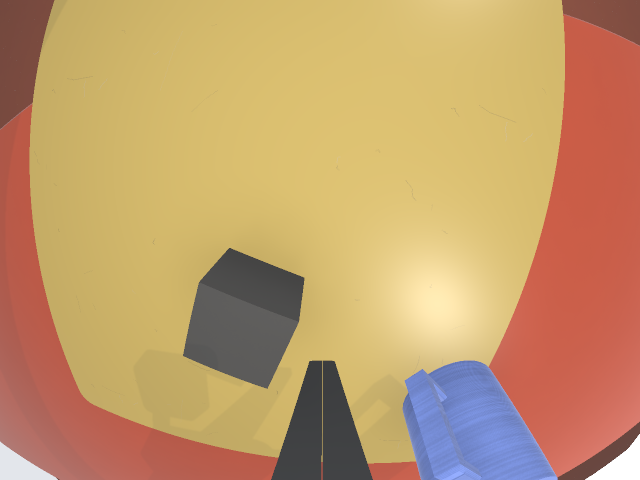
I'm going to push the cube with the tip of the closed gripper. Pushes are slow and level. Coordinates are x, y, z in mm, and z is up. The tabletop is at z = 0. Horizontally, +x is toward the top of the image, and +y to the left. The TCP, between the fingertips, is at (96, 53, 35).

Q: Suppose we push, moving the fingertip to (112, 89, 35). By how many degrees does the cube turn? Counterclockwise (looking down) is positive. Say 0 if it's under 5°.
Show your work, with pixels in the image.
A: The push goes from (322, 363) to (237, 332).
In the image, it goes mostly left.
The center of mass is at (245, 316). Projected to the push's height, it's at (238, 333).
The push's line passes through the center of mass.
Pushing left, through the center of mass, slides it with almost no turn.
Answer: 0
